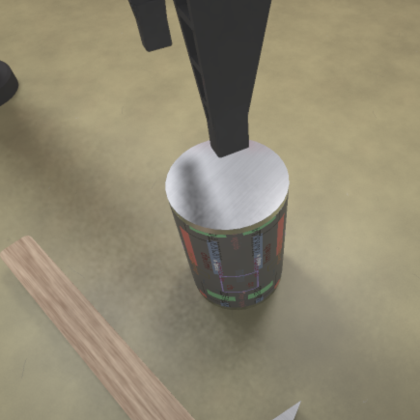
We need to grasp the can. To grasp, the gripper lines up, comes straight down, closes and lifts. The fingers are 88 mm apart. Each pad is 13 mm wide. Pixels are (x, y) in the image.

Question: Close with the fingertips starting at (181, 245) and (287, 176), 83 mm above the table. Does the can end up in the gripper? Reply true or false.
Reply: true
